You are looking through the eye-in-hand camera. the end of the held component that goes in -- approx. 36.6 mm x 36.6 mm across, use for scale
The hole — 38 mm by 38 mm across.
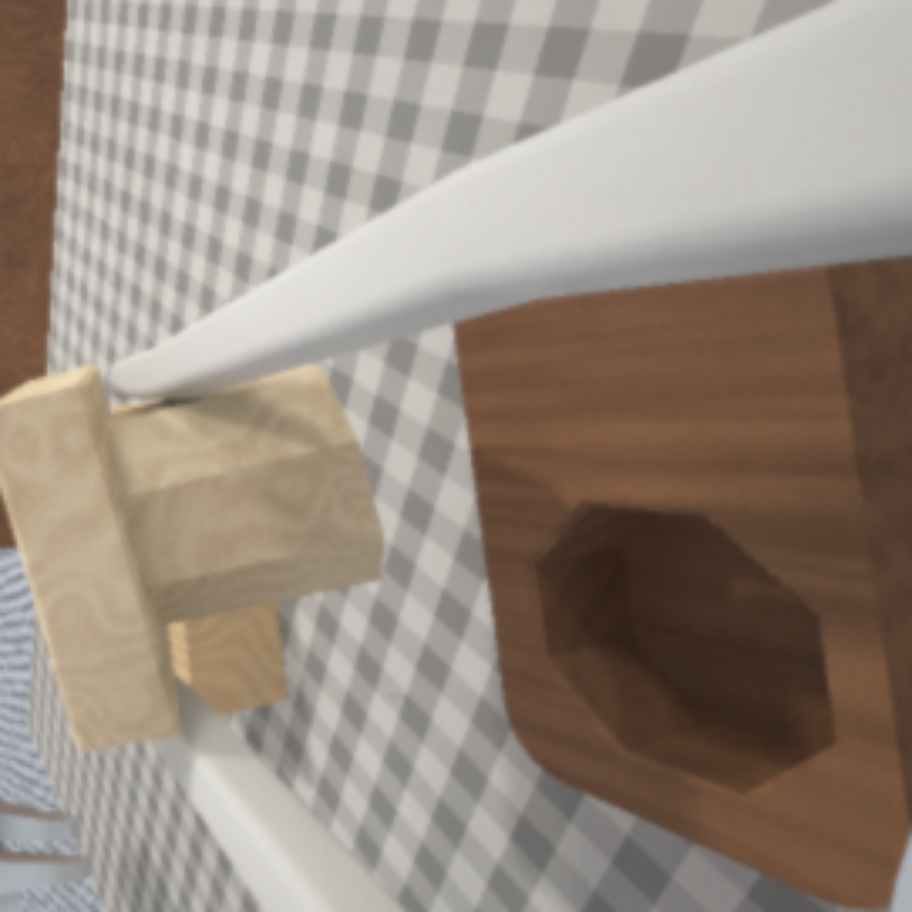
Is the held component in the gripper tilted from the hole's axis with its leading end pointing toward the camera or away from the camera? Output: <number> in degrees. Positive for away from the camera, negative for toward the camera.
-27
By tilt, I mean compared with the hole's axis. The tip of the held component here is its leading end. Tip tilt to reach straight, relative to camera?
27° away from the camera.
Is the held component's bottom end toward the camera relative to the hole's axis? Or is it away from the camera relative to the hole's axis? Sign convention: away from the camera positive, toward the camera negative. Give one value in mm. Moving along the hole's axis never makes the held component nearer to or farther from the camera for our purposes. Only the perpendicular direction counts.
+20.2
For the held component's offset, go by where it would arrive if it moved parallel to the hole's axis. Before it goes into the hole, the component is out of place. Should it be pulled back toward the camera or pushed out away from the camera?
Pulled back
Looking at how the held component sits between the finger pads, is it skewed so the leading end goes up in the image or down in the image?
Up
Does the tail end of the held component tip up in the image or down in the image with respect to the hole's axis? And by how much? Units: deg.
Down, 1°
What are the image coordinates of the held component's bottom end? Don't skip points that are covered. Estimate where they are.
(340, 466)
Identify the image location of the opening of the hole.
(657, 641)
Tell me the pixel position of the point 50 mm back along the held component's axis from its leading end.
(63, 531)
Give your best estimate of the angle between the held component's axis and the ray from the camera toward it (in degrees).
80°
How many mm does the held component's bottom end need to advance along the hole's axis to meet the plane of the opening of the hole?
26.1 mm
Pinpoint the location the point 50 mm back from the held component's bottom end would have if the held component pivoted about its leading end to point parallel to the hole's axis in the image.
(72, 508)
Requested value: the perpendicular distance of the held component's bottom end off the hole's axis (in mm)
40.6 mm
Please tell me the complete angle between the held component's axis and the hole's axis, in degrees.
27°
